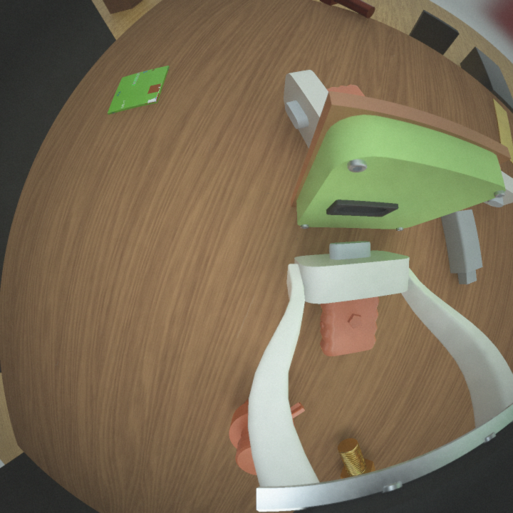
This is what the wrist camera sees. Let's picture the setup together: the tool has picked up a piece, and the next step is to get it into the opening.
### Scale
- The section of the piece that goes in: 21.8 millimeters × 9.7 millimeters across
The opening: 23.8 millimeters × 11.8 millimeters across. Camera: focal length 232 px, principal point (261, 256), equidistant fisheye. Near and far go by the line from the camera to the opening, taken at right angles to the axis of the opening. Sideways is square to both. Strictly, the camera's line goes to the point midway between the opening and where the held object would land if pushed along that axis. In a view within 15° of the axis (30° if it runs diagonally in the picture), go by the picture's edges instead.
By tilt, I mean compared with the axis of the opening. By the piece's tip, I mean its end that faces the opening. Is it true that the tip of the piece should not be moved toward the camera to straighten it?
Yes

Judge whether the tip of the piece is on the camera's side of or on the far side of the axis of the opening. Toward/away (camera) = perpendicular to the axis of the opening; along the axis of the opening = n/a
far side

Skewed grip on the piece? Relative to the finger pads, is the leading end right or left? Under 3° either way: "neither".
left

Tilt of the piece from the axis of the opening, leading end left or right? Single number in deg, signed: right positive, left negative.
0.8

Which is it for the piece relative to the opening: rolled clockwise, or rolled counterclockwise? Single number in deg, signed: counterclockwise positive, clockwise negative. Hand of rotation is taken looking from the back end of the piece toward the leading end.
-0.8

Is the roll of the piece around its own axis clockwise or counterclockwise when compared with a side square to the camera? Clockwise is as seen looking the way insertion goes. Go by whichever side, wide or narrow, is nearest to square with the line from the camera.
clockwise

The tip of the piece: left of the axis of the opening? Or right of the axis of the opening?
left

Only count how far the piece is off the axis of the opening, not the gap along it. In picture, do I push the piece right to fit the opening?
Yes

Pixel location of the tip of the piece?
(350, 242)

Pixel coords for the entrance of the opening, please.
(362, 211)

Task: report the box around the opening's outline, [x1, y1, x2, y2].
[336, 207, 386, 215]

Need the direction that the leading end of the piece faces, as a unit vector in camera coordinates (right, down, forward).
[-0.07, -0.99, -0.12]

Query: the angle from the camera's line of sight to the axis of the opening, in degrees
75.9°

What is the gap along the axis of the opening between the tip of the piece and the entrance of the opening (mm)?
11.7 mm

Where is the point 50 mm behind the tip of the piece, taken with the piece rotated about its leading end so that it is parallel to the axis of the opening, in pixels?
(349, 342)

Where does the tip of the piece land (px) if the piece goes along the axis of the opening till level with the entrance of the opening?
(348, 219)
